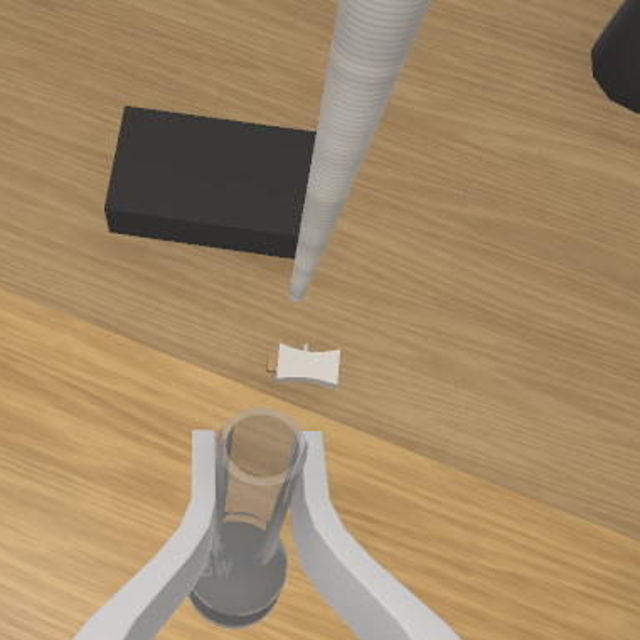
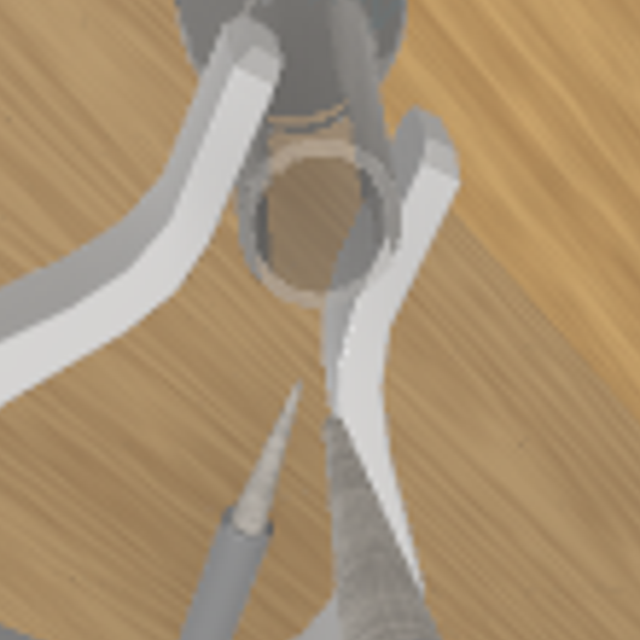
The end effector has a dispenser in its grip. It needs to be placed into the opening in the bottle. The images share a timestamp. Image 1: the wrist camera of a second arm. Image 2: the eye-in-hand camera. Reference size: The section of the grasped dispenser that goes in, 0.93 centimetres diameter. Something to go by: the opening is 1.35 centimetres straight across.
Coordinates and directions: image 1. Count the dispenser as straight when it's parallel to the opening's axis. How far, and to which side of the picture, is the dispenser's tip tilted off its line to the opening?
3° to the left

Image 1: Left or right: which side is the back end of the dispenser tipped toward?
Right

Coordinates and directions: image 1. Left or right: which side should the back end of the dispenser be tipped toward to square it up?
Left

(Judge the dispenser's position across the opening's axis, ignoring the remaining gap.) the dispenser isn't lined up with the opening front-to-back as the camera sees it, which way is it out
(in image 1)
forward, toward the camera

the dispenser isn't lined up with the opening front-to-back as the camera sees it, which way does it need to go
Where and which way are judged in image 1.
back, away from the camera

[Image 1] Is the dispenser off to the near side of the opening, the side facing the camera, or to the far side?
near

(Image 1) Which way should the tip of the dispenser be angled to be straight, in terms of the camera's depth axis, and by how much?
Away from the camera, 2°

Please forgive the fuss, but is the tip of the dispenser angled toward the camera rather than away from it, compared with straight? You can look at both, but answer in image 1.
Yes
